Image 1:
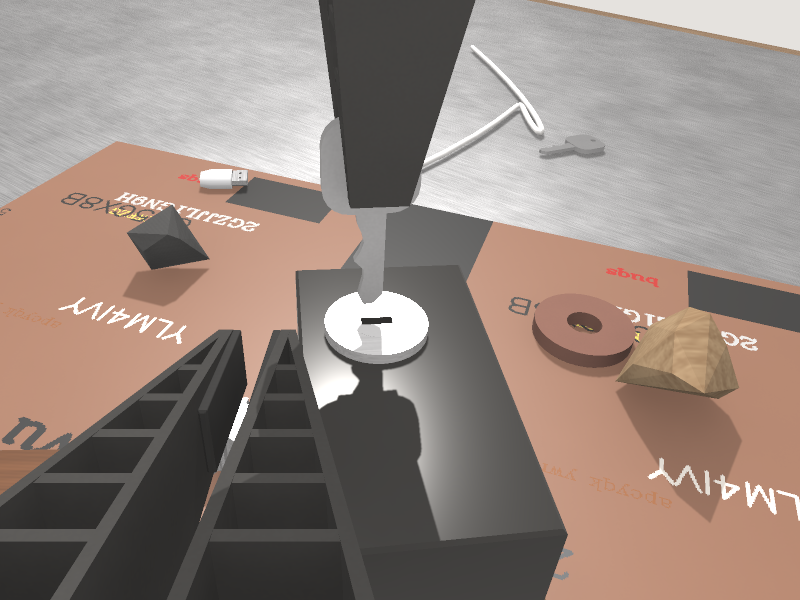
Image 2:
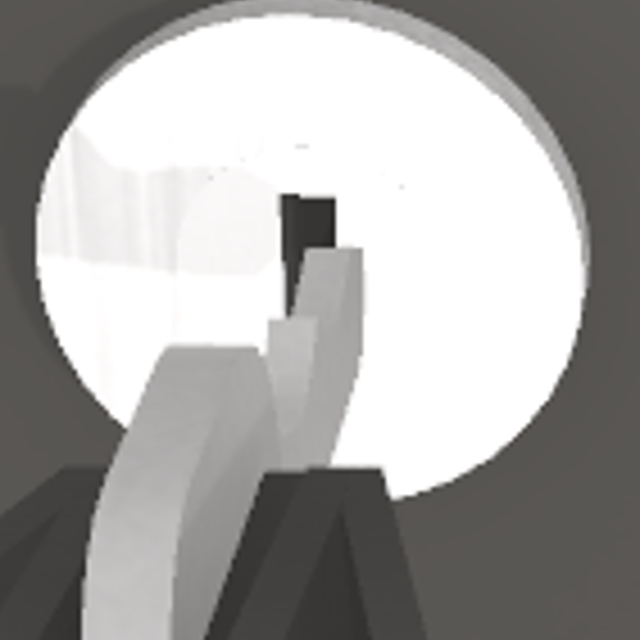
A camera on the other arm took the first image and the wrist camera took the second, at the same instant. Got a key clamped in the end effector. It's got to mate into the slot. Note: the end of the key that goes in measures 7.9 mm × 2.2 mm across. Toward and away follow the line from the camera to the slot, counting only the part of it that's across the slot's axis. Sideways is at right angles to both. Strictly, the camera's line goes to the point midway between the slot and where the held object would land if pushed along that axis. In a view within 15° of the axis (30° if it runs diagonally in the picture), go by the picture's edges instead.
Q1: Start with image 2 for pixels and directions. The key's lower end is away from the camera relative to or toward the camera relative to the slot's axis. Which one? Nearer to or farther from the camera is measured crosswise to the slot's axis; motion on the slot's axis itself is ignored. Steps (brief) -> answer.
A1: Image 2: tip at (341, 268), slot at (310, 269)
Image 1: tip at (367, 301), slot at (376, 320)
Let g be the gap along the axis, d the offset away from image 2's camera, and s the offset to the right in image 2
s ≈ 1.5 mm
In image 2 it looks -0.6 mm out along the axis: 0.46 g + 0.89 d - 0.01 s = -0.6
In image 1 it looks 5.2 mm out along the axis: 0.78 g - 0.11 d + 0.61 s = 5.2
Solving: g = 5.0 mm, d = -3.3 mm
Answer: toward
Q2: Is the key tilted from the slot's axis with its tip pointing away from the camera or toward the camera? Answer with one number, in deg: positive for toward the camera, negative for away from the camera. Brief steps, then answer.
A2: Tip at (341, 268)
20 mm back along its center line: (278, 453)
If it were straight, that would be at (274, 456)
The difference has a component of 3.5 px toward the camera
At about 19.06 px/mm, that's 3.5 / 19.06 = 0.2 mm
Its tail end leans asin(0.2 / 20) = 1° that way, so its tip points away from the camera
Answer: -1
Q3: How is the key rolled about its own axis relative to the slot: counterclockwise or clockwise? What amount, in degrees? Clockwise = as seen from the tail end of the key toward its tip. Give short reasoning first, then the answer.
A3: Across its tip, its midline runs from (319, 268) to (364, 268)
Matched to the slot, that would run from (319, 267) to (364, 269)
So it's rolled about 2° counterclockwise
Answer: counterclockwise, 2°
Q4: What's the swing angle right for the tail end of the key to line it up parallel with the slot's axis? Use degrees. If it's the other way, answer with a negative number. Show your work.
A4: Tip at (341, 268)
20 mm back along its center line: (278, 453)
If it were straight, that would be at (274, 456)
The difference has a component of 3.0 px right
At about 22.38 px/mm, that's 3.0 / 22.38 = 0.1 mm
Its tail end leans asin(0.1 / 20) = 0° that way
Answer: 0
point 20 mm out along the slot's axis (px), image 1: (380, 259)
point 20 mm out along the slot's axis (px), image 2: (241, 450)
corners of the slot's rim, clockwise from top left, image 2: (279, 193), (335, 195), (340, 342), (286, 340)
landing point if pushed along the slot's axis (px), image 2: (356, 227)
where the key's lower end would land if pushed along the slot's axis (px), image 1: (366, 315)
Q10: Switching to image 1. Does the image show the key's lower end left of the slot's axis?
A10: yes
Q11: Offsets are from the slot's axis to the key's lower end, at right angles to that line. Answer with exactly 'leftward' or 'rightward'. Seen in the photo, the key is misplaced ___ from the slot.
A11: leftward
